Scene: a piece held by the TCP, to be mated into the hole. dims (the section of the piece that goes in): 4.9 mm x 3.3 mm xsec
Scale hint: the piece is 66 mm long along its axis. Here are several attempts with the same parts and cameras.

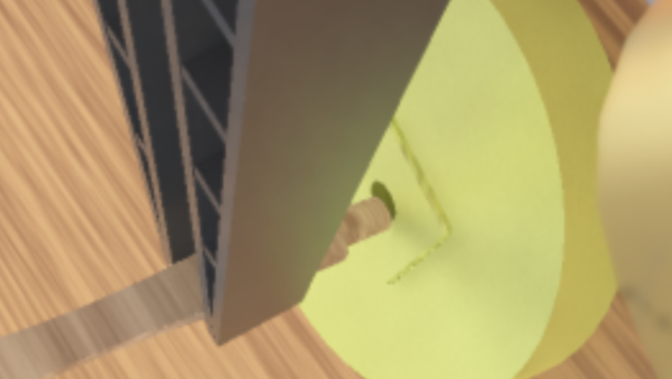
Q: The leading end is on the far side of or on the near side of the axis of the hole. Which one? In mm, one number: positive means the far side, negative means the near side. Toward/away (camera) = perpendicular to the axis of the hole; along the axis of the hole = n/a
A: -0.4
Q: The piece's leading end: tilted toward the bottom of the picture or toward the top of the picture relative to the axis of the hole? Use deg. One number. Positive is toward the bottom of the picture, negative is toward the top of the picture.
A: -2
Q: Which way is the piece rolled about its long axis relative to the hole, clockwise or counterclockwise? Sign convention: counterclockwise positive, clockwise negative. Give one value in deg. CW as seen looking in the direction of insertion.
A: 8
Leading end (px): [381, 212]
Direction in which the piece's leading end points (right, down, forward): [0.81, -0.40, 0.44]

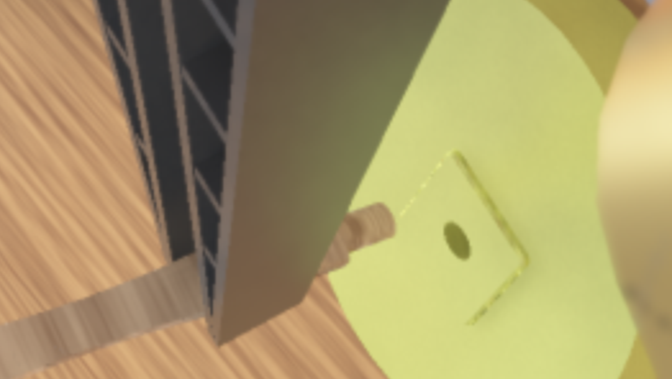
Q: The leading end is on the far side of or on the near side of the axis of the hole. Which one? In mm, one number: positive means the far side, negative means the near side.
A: 2.2
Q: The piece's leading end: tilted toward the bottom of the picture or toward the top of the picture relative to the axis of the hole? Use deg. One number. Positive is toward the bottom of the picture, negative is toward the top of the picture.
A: 0
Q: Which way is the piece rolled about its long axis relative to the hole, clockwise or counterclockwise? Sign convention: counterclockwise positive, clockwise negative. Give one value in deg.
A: -7
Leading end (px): [387, 219]
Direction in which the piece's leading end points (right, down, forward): [0.84, -0.36, 0.41]

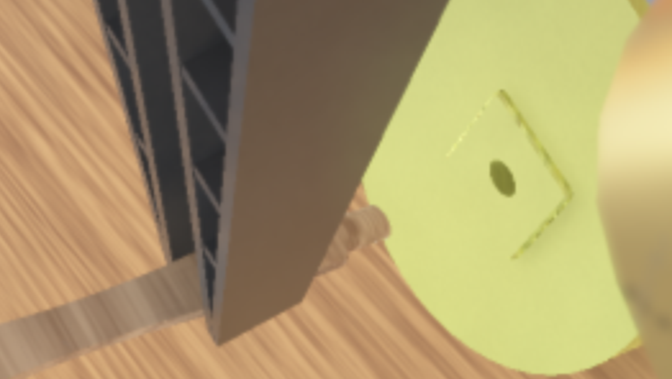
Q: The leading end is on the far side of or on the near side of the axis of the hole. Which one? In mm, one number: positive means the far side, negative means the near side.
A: 0.0
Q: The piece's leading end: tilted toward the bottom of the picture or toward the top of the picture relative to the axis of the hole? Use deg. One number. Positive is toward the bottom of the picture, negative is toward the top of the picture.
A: 0
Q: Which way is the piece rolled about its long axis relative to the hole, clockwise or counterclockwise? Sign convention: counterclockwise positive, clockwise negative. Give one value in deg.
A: 0
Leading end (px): [380, 221]
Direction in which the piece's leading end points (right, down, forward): [0.80, -0.35, 0.48]

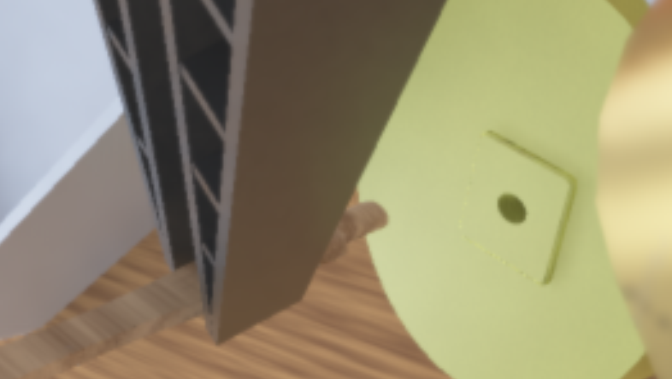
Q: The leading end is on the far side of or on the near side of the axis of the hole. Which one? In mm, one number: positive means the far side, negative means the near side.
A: -2.1
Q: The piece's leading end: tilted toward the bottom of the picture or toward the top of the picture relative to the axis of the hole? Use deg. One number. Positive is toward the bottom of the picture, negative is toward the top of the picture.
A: -8
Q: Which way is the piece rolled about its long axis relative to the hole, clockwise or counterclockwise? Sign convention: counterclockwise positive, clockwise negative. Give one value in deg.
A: 0
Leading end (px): [376, 213]
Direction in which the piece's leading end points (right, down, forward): [0.78, -0.40, 0.48]

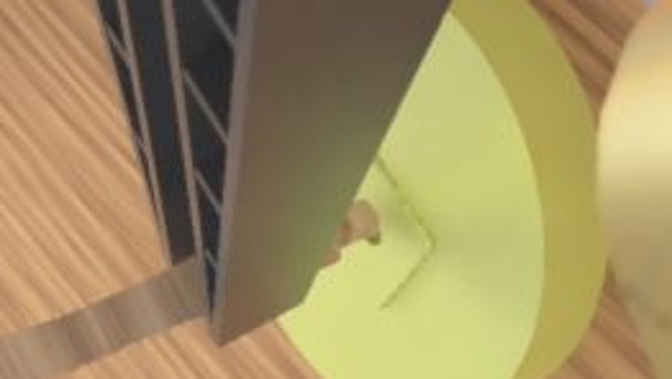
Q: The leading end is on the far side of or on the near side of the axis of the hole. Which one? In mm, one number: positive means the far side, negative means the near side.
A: -3.0
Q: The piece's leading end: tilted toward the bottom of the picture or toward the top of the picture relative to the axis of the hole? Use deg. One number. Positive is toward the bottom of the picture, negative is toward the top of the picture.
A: -2
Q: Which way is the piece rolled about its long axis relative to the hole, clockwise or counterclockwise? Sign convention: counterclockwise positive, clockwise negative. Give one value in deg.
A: -13
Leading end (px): [368, 216]
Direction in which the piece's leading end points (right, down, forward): [0.74, -0.39, 0.55]

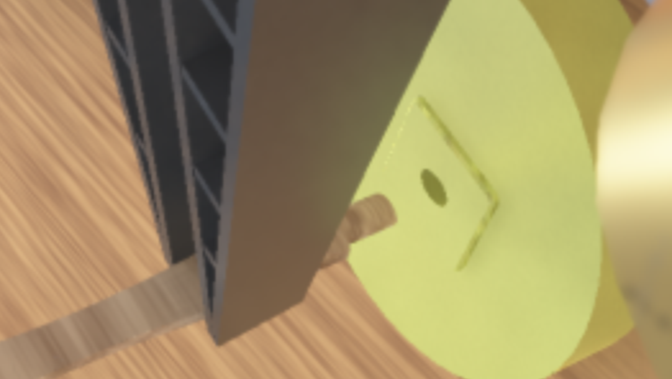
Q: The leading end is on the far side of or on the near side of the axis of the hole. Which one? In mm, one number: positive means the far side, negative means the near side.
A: -0.1
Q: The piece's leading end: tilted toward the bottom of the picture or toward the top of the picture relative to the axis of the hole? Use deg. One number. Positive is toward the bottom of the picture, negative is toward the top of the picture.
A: 0
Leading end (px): [386, 208]
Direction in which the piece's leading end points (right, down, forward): [0.84, -0.41, 0.36]

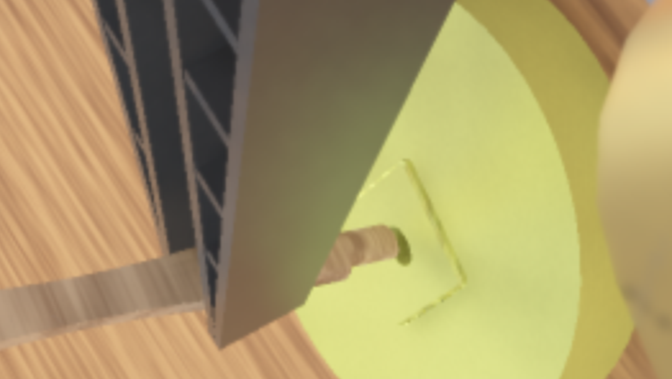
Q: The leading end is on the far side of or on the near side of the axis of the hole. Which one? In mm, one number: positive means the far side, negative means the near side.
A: -1.8
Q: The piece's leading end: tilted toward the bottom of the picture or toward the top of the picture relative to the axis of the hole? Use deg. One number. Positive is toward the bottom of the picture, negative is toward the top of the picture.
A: 7
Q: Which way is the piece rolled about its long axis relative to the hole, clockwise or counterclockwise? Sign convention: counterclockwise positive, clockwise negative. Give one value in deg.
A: 12
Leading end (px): [388, 241]
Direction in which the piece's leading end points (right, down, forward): [0.85, -0.24, 0.47]

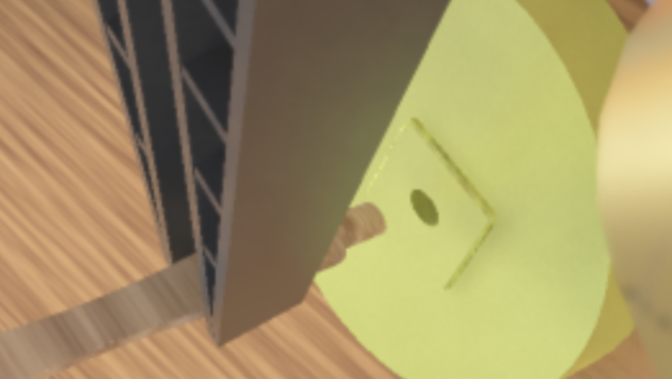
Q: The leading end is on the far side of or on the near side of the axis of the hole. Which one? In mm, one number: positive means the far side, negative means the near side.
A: 1.8
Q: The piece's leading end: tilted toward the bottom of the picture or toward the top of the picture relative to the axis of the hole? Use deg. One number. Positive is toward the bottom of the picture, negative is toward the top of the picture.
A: 2
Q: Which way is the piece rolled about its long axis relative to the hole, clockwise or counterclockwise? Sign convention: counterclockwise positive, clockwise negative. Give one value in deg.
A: -1
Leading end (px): [375, 217]
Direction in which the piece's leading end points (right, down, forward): [0.78, -0.38, 0.50]
